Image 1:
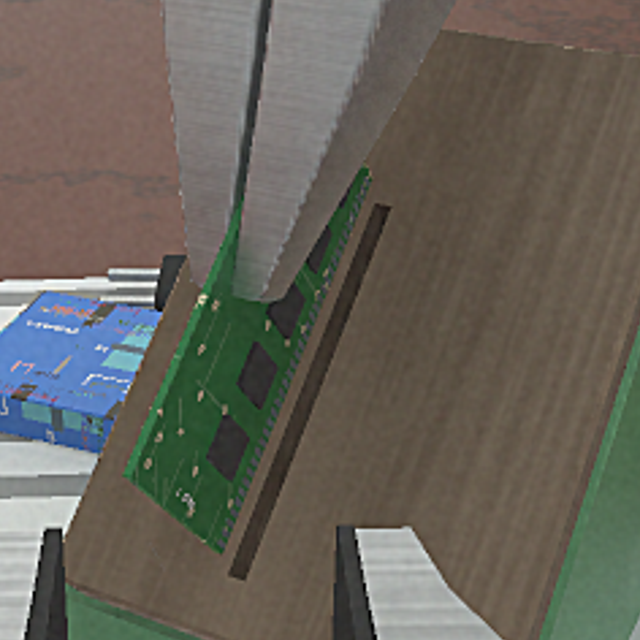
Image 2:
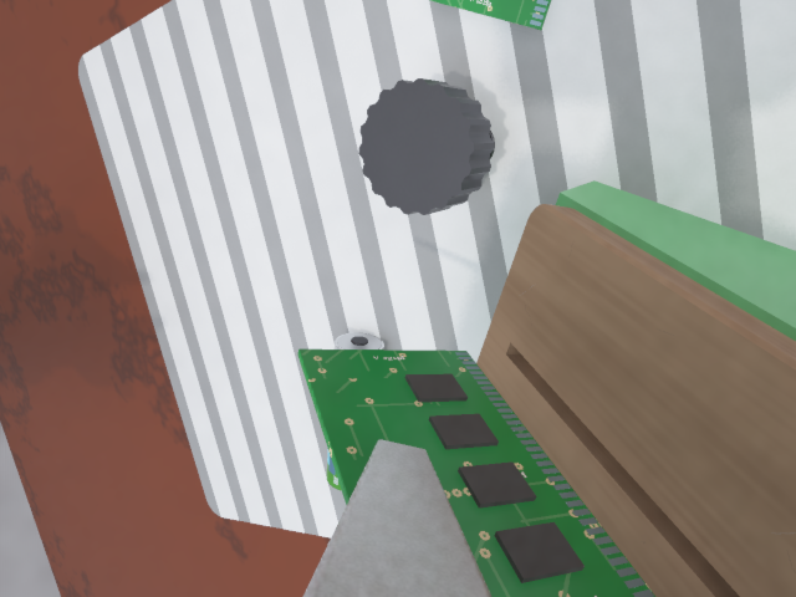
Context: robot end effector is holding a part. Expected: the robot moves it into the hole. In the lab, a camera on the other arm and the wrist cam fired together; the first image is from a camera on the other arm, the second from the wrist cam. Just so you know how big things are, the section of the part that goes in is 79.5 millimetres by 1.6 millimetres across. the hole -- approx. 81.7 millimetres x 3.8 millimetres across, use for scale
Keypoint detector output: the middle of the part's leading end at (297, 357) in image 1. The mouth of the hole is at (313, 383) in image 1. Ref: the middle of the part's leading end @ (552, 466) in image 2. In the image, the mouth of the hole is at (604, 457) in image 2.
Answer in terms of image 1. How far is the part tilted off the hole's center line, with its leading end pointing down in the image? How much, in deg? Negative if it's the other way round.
0
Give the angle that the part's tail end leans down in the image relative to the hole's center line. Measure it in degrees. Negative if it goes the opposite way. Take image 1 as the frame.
0
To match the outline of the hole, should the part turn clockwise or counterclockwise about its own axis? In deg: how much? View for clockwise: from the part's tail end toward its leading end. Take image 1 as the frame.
0 degrees
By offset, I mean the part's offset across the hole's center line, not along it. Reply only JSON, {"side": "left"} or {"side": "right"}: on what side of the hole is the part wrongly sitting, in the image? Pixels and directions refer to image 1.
{"side": "right"}
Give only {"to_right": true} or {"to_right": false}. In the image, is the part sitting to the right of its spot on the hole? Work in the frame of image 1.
{"to_right": true}
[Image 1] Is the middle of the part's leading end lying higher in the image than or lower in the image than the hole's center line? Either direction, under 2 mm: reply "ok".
ok
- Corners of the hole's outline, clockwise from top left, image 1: (374, 203), (391, 206), (245, 581), (227, 575)
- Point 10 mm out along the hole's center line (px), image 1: (298, 363)
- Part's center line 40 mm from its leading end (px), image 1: (228, 262)
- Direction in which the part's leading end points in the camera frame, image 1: [0.33, 0.43, 0.84]
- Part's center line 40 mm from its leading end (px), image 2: (361, 486)
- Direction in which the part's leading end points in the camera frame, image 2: [0.90, 0.05, 0.43]
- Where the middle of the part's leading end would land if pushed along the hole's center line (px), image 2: (603, 461)
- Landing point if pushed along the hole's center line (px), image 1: (317, 383)
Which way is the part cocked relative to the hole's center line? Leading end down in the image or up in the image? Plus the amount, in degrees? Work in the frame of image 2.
0 degrees
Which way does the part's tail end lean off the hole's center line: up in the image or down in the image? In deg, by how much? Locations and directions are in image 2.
0 degrees
